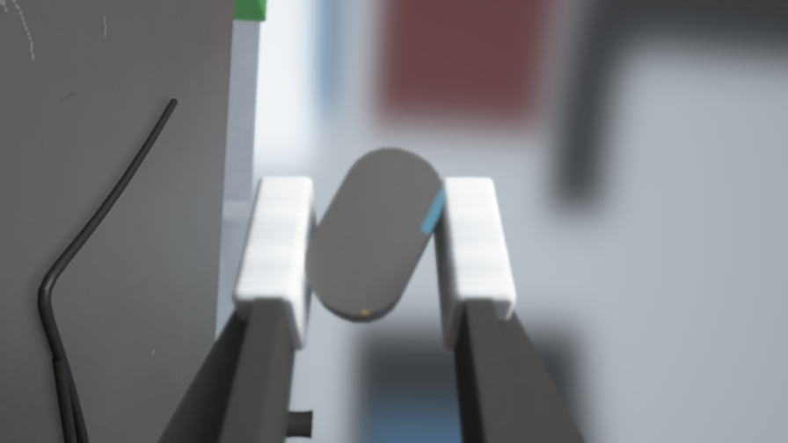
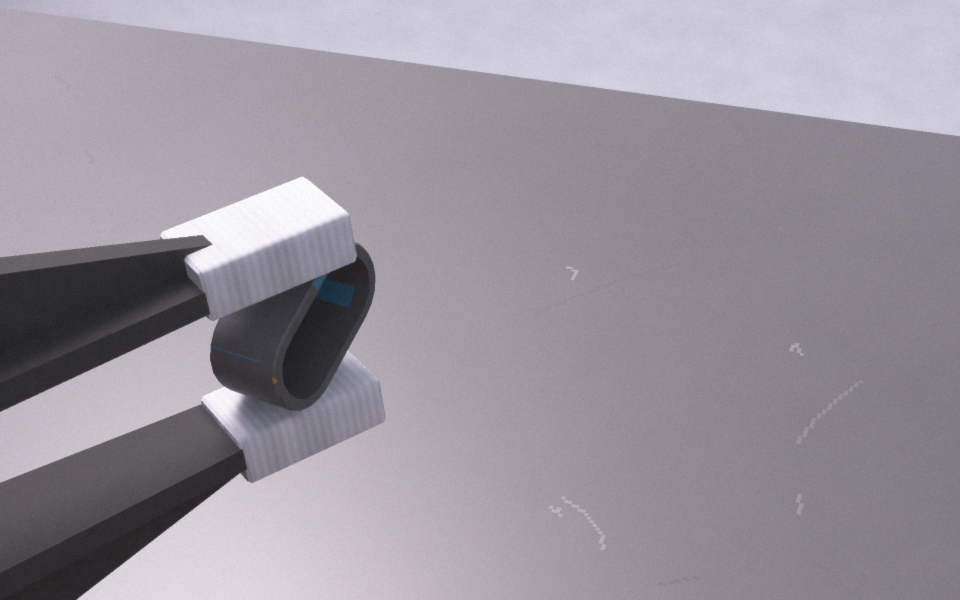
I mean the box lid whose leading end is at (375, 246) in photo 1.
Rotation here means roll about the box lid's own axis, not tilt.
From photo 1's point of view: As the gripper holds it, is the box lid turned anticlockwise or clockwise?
Clockwise
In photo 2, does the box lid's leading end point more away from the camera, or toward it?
Toward
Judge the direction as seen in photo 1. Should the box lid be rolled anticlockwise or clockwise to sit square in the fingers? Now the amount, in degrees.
26° anticlockwise
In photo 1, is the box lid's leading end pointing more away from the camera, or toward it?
Away
